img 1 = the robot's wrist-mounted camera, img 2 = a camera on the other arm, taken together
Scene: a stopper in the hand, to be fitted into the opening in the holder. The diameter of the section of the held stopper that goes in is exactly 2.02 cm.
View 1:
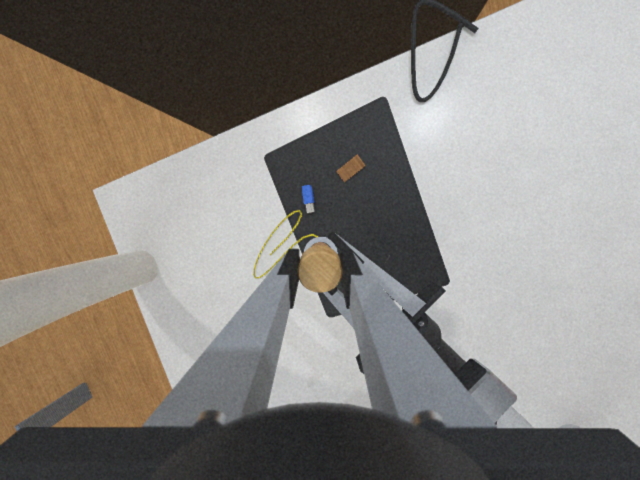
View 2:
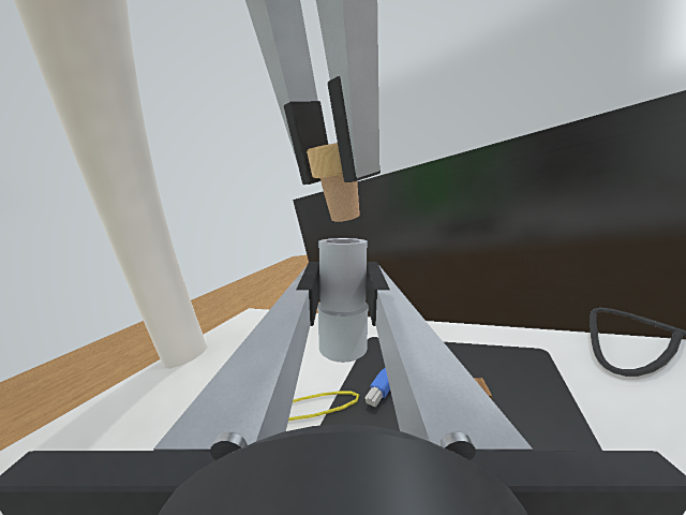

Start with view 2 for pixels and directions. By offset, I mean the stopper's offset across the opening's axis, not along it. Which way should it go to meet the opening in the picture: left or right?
Left
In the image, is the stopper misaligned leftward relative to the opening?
No
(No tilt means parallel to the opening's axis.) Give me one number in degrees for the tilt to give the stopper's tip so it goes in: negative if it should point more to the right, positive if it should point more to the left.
+10.1°
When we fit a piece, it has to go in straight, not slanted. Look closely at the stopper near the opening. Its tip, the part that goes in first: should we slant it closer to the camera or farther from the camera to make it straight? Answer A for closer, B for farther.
A
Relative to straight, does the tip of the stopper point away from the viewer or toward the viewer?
away
